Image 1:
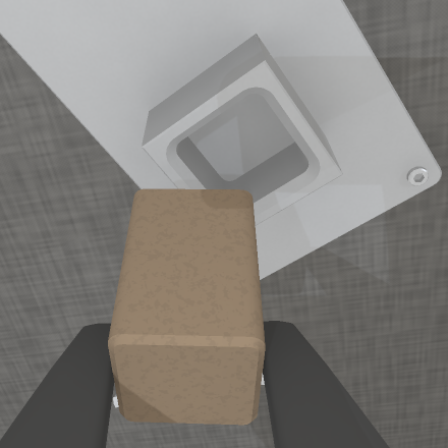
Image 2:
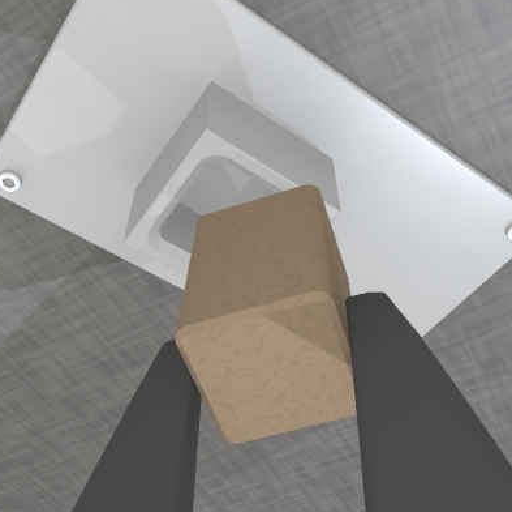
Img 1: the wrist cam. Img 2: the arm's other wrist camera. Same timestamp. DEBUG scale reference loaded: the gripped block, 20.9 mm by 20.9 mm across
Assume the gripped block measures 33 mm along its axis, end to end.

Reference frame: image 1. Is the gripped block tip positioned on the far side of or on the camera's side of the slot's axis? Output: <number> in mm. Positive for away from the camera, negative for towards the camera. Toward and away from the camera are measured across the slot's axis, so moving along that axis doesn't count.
+4.5

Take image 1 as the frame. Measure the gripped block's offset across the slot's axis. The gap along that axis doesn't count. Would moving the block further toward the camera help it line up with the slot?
Yes

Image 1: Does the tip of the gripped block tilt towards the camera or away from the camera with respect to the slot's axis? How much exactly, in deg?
7.6 deg towards

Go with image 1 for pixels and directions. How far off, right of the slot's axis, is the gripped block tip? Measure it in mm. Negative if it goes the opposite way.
-10.5

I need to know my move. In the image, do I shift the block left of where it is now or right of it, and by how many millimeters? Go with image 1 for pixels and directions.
Right of it, 10.5 mm

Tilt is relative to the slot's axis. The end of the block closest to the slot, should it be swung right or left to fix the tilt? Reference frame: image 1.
It should be swung left.

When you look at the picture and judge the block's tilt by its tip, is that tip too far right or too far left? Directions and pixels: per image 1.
The tip is too far right.
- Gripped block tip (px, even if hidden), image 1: (193, 230)
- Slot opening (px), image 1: (243, 161)
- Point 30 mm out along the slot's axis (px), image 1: (255, 245)
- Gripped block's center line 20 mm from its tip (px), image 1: (190, 314)
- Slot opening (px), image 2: (230, 229)
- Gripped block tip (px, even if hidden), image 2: (274, 251)
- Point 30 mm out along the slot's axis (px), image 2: (226, 336)
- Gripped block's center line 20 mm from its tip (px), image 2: (274, 319)
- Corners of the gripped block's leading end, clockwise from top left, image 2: (200, 218), (312, 185), (344, 283), (239, 311)
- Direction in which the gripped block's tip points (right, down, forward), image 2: [0.00, -0.53, 0.85]
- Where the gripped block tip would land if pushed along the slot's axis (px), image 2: (272, 193)
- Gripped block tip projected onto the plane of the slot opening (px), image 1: (194, 183)

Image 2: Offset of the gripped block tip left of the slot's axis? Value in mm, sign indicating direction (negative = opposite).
-7.9

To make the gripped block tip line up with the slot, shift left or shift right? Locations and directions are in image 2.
Left
